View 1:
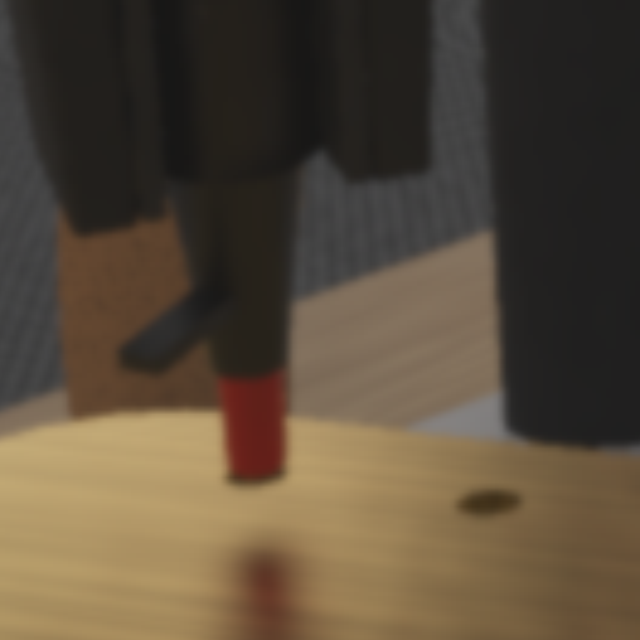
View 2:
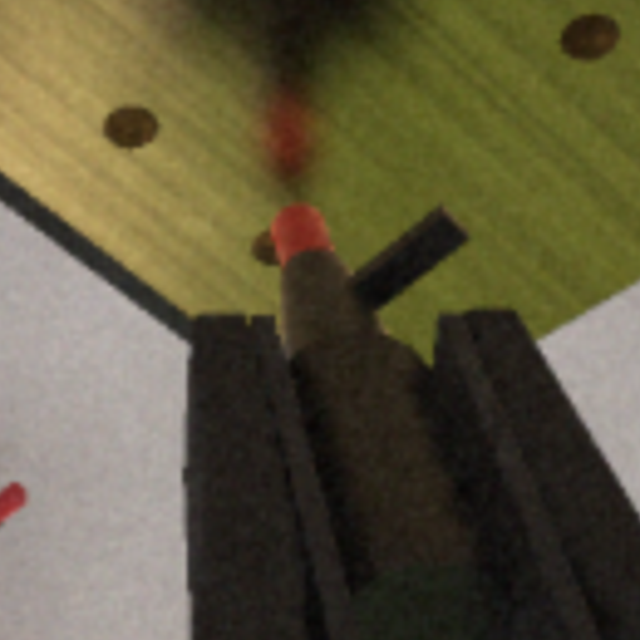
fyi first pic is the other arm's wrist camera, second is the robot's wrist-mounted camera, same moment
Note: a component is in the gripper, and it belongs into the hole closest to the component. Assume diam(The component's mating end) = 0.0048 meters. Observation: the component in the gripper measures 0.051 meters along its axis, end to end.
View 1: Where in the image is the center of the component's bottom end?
(257, 461)

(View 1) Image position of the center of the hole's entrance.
(255, 475)

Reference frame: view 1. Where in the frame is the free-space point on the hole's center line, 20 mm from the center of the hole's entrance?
(239, 226)

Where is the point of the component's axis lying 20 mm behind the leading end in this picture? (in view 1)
(238, 220)

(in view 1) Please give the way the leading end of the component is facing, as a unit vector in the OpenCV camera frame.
[0.02, 0.96, 0.29]

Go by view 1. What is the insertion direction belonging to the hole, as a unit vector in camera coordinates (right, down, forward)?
[0.04, 0.99, 0.12]

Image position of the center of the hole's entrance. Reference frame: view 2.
(278, 246)

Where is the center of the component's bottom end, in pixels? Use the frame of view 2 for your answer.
(297, 225)

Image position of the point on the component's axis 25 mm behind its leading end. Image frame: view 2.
(349, 392)

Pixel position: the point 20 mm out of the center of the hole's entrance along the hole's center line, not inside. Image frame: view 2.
(301, 404)

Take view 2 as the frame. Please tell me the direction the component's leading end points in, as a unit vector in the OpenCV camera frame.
[0.01, -0.45, 0.89]

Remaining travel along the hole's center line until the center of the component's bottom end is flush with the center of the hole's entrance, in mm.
3.2 mm

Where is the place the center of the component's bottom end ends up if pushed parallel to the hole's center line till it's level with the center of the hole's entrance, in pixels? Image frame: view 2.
(293, 202)

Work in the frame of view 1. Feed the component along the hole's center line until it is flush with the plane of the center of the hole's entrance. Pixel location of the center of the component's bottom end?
(260, 501)

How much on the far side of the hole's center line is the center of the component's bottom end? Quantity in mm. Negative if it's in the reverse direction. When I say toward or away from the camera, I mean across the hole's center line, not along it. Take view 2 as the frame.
-5.3

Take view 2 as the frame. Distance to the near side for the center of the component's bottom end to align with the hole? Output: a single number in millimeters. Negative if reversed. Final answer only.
-5.3

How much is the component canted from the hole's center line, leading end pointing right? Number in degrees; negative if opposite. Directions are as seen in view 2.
-4

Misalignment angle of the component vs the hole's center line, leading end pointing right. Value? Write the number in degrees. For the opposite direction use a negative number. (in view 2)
-4

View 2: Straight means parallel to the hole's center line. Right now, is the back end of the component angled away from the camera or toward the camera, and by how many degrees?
Toward the camera, 9 degrees

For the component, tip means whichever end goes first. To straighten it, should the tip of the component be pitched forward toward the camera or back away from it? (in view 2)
The tip should be pitched forward toward the camera.
